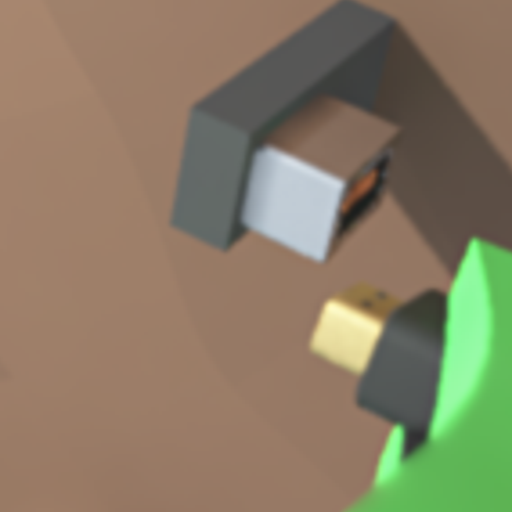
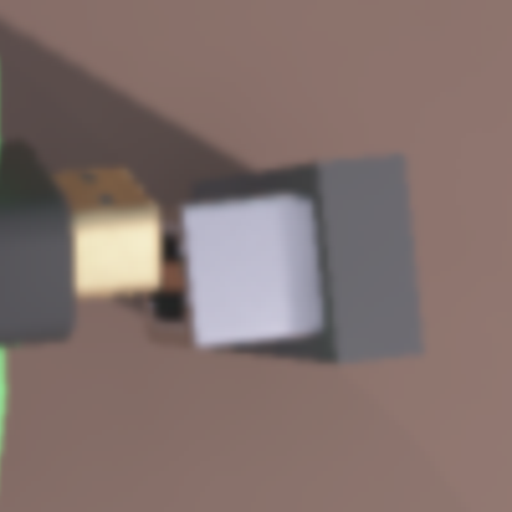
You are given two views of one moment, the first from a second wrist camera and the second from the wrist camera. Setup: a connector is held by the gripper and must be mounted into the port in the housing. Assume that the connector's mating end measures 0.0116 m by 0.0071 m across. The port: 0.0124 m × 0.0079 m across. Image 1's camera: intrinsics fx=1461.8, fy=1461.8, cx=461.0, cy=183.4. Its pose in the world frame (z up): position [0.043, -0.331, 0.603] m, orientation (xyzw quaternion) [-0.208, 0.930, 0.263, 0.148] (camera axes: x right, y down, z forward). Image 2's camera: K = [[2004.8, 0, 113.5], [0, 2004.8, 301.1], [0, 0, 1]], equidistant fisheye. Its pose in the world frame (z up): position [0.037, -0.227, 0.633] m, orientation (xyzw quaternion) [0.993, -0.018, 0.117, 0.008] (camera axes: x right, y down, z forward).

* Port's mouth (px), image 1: (363,194)
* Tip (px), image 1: (336,314)
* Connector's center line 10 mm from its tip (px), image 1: (414,353)
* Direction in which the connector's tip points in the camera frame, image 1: [-0.89, -0.41, 0.20]
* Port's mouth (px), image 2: (164,277)
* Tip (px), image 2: (140,227)
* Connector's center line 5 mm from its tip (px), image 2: (78,233)
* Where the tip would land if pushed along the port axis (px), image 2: (213,220)
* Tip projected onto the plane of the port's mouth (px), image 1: (289,291)
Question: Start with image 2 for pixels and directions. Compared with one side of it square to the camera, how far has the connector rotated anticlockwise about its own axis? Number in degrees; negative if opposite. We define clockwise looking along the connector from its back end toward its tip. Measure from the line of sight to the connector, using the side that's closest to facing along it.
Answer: -22
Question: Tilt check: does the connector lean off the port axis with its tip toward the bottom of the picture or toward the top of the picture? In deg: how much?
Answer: 0°
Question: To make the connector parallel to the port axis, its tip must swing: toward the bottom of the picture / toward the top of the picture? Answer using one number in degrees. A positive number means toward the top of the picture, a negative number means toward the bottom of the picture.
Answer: 0
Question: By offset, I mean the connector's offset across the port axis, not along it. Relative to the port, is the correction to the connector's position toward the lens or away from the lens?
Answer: Away from the lens
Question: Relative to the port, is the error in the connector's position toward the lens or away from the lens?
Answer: Toward the lens
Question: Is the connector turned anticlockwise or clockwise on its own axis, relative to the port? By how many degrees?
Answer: 22° clockwise
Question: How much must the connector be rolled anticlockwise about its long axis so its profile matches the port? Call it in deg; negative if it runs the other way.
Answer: +22
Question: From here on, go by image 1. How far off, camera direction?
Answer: 10.6 mm too close to the camera.
